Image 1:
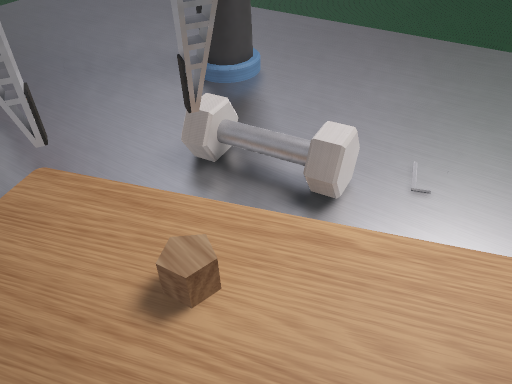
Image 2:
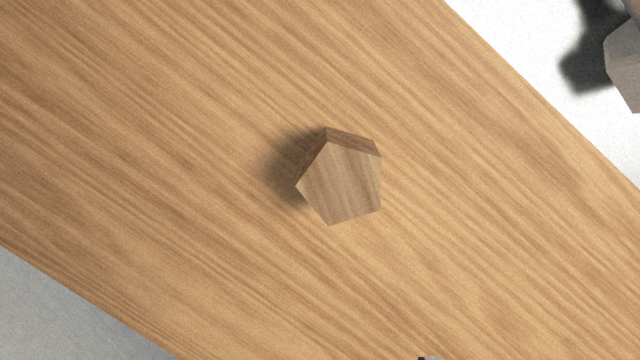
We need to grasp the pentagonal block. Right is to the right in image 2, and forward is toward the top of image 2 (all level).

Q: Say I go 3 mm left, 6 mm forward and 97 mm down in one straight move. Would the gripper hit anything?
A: No.
